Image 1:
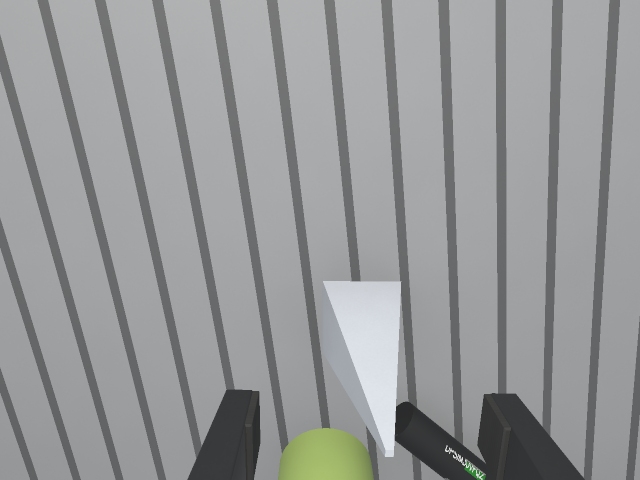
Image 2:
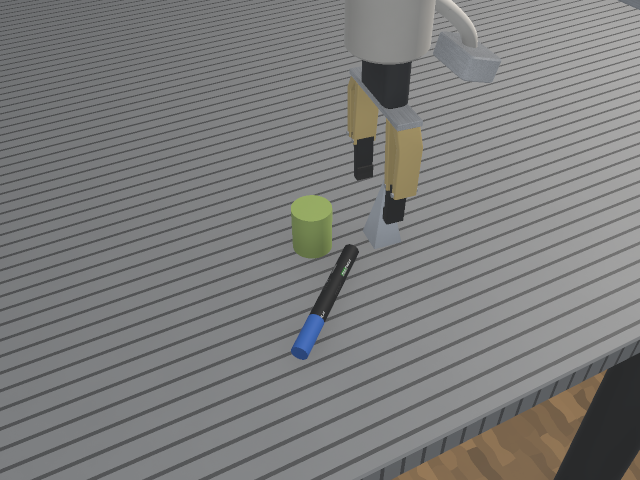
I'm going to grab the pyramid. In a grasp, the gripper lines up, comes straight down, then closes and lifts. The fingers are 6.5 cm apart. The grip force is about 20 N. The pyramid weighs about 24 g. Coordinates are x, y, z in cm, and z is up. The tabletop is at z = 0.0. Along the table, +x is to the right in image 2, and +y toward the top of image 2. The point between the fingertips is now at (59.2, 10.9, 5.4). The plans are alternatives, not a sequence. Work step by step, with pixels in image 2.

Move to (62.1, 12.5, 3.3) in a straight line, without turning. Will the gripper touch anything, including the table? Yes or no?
Path of the gripper's tip: (377, 197) to (402, 202)
Height above the table: 5.4 cm to 3.3 cm
Nothing is in the way.
Answer: No

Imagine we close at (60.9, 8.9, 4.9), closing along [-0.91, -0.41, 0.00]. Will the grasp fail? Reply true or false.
Open fingertips: (365, 222) and (423, 204)
Their height above the table: 4.9 cm
Way in: clear.
Between the pads: nothing. They close 0.7 cm to the side of it.
Answer: true

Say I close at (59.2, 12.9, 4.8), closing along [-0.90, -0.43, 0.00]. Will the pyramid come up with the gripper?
Open fingertips: (347, 197) and (402, 181)
Their height above the table: 4.8 cm
Way in: clear.
Between the pads: nothing. They close 0.5 cm to the side of it.
Answer: No.
